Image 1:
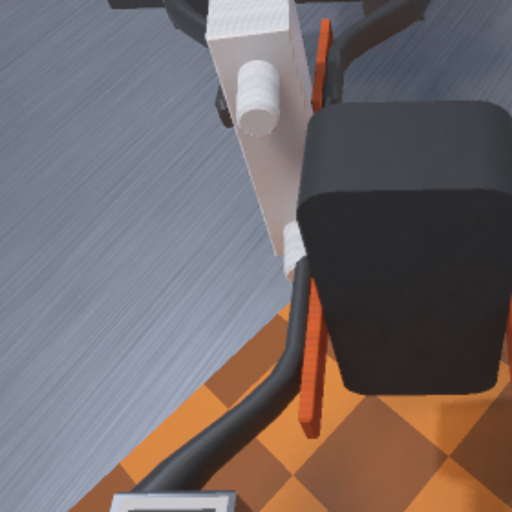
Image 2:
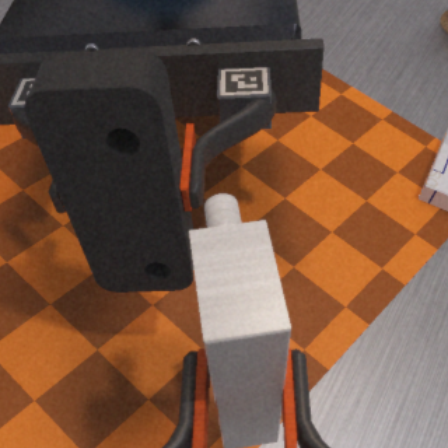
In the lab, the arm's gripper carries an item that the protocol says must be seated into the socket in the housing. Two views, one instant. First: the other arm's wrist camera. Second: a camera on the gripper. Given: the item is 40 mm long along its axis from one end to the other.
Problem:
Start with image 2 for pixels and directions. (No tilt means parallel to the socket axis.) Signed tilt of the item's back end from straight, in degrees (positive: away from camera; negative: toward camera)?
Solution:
+4°

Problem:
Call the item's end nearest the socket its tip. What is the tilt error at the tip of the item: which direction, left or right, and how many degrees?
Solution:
Left, 10°

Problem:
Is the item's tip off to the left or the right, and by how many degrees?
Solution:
The left, 10°

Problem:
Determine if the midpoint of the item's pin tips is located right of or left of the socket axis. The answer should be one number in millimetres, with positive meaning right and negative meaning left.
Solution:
23

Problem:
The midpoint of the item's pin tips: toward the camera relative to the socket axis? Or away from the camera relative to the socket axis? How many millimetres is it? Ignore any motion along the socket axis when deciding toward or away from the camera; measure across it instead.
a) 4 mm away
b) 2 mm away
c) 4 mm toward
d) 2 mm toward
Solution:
b

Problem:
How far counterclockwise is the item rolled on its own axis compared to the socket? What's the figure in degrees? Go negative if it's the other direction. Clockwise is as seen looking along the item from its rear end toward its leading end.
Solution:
-1
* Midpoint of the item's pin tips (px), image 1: [282, 208]
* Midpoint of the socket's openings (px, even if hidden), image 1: [389, 243]
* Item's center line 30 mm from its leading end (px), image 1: [280, 113]
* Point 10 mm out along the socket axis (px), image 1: [390, 200]
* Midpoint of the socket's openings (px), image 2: [142, 215]
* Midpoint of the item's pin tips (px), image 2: [225, 263]
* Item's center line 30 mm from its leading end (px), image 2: [243, 366]
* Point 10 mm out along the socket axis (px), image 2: [138, 242]
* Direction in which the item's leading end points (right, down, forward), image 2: [-0.15, -0.84, 0.53]
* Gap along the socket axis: 13 mm
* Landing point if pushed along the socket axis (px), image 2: [226, 228]
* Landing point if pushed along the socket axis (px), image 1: [274, 263]
